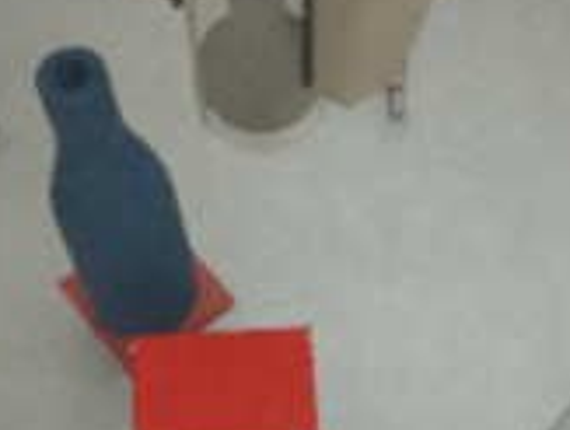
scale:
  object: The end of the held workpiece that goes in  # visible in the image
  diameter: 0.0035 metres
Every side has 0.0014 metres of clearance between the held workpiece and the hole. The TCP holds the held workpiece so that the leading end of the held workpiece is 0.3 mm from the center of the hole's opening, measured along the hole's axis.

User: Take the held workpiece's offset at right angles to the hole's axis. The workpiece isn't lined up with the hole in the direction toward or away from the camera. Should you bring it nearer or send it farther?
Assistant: Farther

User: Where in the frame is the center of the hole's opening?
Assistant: (70,74)

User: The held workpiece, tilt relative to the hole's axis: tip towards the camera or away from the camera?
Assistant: Away

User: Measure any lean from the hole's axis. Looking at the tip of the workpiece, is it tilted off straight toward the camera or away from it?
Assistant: Away

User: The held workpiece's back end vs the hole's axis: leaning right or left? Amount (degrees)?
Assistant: 3° right

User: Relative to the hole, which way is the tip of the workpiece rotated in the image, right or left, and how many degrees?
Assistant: Left, 3 degrees

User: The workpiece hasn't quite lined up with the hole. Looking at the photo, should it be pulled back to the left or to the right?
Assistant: It should be pulled back to the left.

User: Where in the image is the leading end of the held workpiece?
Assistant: (265,148)

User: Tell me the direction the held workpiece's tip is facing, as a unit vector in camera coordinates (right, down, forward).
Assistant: [-0.01, 0.40, 0.92]

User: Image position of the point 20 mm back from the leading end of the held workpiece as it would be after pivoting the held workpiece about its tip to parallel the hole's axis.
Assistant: (252,73)

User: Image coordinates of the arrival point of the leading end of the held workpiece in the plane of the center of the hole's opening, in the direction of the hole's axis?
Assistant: (265,149)

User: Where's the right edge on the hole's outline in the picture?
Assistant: (89,69)
